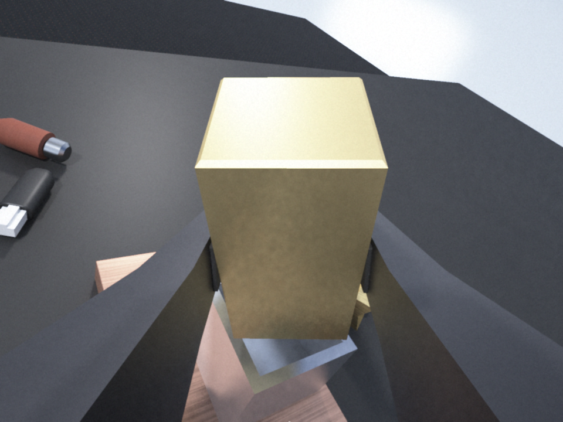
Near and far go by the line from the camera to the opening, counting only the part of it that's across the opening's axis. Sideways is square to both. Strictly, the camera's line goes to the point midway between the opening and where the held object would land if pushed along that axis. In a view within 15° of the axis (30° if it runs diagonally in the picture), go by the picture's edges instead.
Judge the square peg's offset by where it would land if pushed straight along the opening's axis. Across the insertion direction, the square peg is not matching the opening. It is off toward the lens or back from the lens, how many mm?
Toward the lens, 1 mm.

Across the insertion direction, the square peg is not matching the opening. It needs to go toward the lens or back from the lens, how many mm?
Back from the lens, 1 mm.

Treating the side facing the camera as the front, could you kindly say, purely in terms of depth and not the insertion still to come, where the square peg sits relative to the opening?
In front of it

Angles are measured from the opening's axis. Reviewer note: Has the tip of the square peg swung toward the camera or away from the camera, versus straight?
The tip has swung 15° away from the camera.

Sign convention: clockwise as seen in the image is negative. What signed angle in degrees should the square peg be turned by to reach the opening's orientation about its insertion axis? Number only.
31

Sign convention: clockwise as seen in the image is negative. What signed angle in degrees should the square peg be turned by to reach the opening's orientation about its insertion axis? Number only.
31

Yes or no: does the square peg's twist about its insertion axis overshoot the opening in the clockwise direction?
Yes

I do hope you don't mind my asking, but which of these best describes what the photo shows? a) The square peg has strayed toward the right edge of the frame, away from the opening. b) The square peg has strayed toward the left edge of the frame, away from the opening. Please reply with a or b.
b

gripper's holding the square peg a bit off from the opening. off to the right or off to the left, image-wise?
to the left

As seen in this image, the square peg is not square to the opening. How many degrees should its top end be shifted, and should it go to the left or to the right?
16 degrees, to the right
